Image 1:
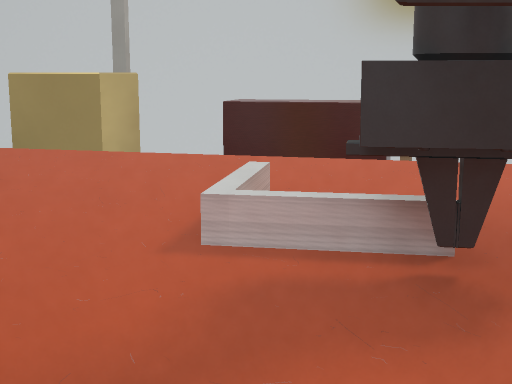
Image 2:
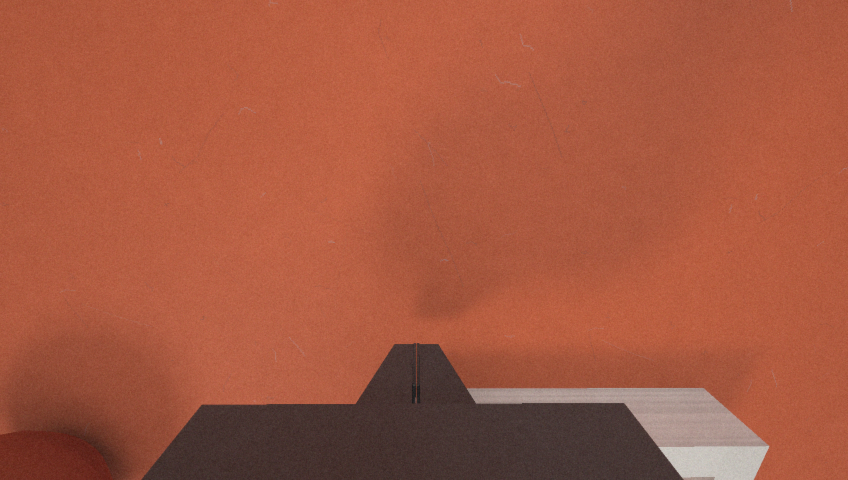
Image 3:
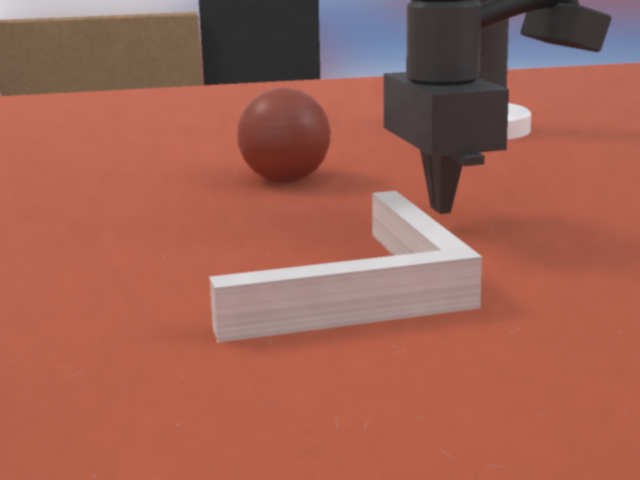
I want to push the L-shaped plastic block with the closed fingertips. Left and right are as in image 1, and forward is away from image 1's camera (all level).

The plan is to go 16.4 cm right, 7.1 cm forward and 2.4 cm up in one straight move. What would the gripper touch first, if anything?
The ball
